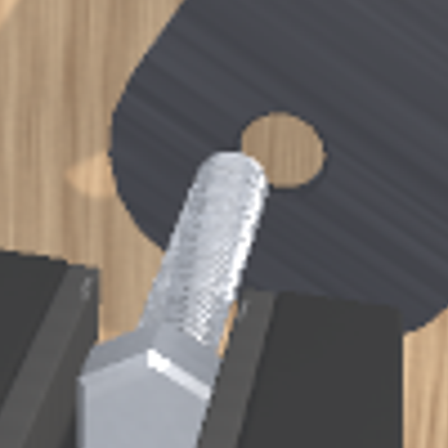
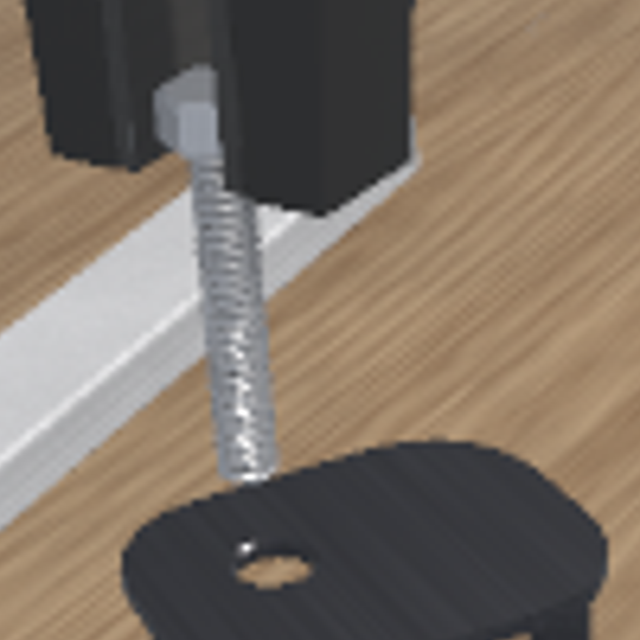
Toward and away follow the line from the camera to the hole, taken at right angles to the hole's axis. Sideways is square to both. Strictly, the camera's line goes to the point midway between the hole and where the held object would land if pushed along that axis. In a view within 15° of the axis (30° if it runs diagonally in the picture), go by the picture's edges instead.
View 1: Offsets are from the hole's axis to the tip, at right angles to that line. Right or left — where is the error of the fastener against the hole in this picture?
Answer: Left
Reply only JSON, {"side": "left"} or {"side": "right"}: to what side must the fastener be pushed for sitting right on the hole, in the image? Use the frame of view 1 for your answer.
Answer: {"side": "right"}
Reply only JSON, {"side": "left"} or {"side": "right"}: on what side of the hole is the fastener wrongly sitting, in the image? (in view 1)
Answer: {"side": "left"}
